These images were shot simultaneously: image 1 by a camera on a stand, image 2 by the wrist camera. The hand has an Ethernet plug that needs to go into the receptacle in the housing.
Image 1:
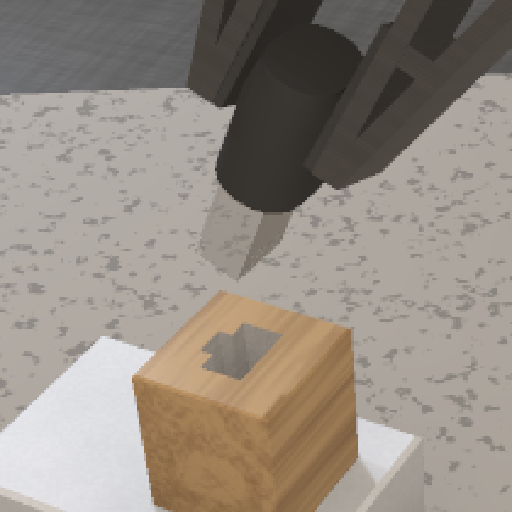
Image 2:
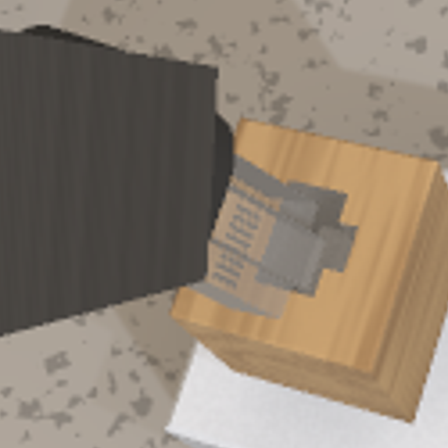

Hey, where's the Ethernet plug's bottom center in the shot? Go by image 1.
(239, 250)

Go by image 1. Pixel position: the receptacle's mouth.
(242, 351)

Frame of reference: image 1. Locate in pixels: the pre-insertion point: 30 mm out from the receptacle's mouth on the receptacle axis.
(222, 172)

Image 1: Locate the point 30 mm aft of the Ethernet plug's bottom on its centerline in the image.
(303, 89)

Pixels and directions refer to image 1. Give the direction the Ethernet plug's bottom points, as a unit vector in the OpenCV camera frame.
[-0.29, 0.59, 0.75]

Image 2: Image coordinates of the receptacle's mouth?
(301, 237)

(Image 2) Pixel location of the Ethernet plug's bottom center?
(276, 258)

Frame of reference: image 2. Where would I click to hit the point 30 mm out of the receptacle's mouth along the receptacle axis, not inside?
(219, 127)

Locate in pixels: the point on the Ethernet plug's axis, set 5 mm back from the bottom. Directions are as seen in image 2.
(243, 240)

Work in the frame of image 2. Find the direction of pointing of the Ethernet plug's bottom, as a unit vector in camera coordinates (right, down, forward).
[0.63, 0.38, 0.67]

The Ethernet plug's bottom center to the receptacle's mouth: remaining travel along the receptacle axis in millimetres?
13 mm

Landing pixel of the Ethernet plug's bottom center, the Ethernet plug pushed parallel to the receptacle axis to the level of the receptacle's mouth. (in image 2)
(307, 296)

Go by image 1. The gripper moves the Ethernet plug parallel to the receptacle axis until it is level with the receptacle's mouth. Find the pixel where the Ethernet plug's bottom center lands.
(247, 323)

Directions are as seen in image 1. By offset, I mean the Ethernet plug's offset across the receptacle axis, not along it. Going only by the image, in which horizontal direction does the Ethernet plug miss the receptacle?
Rightward

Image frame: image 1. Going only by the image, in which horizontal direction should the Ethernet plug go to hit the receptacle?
Leftward

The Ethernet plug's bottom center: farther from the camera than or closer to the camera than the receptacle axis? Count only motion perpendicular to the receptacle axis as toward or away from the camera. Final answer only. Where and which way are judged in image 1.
farther

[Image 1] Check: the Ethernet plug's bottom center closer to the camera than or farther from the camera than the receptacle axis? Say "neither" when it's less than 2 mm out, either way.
farther

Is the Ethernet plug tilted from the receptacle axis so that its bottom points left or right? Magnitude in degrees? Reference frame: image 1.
left, 20 degrees

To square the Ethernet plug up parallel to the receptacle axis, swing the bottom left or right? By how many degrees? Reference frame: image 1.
right, 20 degrees

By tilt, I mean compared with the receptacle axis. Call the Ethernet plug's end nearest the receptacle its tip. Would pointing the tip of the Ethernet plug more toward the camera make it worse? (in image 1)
No

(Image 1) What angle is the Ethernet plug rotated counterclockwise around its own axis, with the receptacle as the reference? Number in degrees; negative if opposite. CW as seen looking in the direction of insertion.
-1

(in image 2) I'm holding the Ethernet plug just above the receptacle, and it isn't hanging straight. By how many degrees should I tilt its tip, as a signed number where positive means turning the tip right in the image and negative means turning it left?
-23°

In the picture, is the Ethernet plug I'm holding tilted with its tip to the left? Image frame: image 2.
No
